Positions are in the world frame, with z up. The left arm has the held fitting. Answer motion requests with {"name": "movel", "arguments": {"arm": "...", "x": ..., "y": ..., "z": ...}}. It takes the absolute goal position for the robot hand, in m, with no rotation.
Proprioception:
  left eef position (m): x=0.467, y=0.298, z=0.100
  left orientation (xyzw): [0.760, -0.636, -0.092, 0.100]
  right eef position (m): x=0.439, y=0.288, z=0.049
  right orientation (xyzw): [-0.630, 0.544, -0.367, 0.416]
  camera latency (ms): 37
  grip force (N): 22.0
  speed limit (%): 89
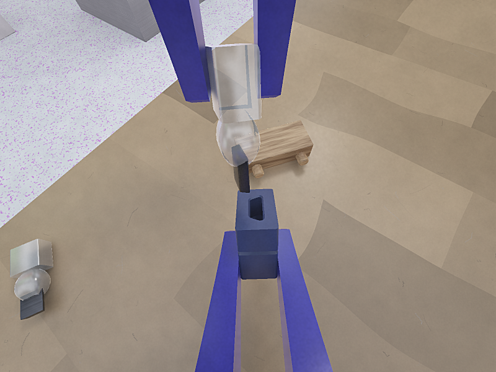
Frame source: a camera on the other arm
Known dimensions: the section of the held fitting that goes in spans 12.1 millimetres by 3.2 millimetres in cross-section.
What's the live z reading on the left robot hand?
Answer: 0.100 m
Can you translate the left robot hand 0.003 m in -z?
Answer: {"name": "movel", "arguments": {"arm": "left", "x": 0.467, "y": 0.298, "z": 0.097}}
